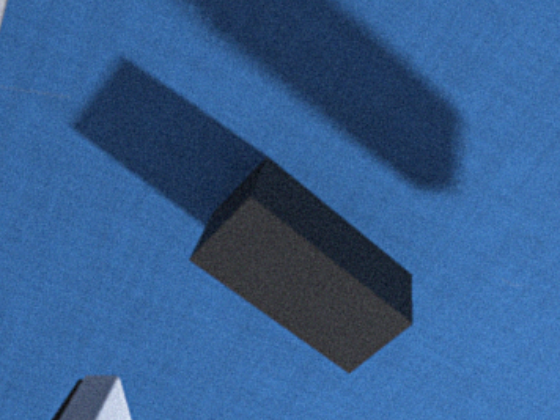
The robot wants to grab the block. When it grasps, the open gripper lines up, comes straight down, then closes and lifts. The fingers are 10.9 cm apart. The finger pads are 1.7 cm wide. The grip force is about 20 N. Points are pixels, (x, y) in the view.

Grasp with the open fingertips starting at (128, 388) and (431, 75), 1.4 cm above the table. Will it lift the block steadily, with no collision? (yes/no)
yes
